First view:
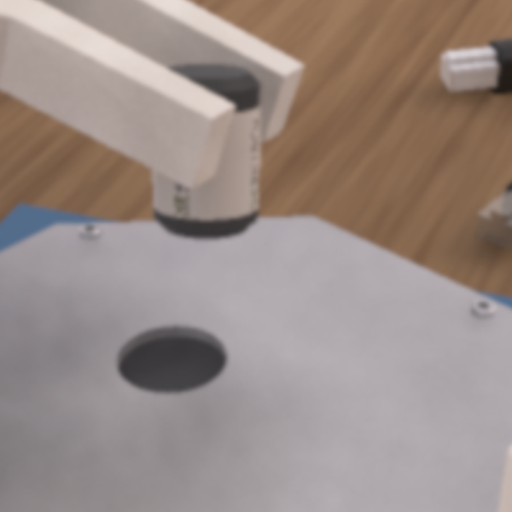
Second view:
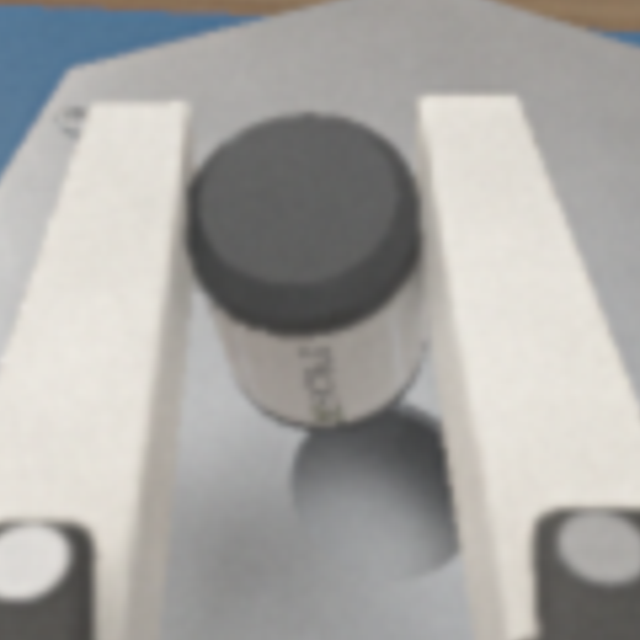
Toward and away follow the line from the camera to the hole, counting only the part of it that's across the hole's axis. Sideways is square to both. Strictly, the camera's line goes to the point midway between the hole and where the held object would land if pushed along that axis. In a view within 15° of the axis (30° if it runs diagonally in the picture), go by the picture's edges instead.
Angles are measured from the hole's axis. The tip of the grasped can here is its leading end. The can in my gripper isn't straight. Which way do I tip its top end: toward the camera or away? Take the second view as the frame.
Away from the camera.

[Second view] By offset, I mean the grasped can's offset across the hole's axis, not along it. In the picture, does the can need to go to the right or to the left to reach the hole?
It needs to go to the right.

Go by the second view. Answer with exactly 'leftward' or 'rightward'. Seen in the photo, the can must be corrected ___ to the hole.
rightward

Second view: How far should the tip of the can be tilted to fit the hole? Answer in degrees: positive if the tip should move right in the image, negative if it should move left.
-12°

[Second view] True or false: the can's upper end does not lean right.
true
